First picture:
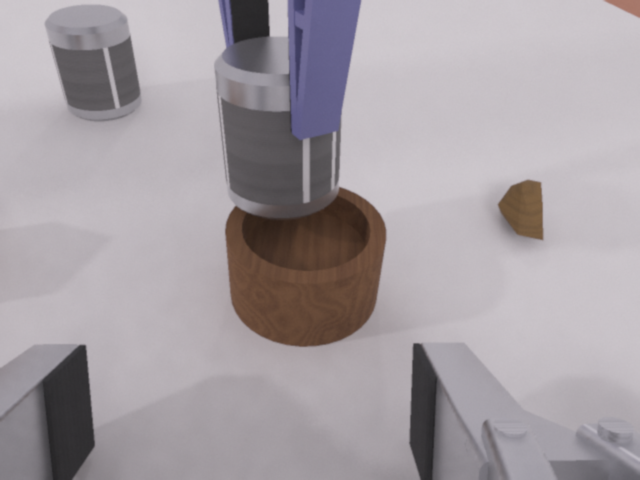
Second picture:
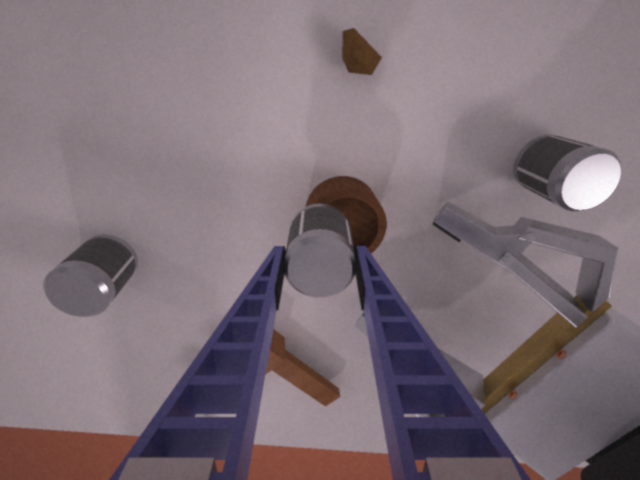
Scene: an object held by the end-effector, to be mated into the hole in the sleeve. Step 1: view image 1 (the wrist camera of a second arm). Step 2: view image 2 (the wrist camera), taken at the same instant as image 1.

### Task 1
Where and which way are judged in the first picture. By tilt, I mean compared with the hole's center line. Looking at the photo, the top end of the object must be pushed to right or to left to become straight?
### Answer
right

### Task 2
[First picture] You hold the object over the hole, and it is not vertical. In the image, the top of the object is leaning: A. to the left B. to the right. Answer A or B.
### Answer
A

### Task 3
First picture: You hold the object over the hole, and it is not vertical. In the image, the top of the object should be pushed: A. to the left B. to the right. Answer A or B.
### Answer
B

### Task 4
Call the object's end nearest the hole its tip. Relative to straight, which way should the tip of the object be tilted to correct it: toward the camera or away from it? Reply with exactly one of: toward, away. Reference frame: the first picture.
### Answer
away

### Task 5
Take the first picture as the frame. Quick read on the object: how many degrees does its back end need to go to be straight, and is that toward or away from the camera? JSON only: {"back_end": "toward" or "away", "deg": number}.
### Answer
{"back_end": "toward", "deg": 3}

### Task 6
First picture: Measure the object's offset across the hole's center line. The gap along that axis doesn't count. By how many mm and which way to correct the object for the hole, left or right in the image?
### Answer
6.4 mm right

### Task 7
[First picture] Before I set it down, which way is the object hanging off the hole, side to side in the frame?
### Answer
Left

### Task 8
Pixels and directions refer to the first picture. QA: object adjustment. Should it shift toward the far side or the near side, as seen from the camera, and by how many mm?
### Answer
Near side, 12.8 mm

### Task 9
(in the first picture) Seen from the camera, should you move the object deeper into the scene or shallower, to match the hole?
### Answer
Shallower

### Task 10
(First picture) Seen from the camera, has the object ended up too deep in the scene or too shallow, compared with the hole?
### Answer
Too deep
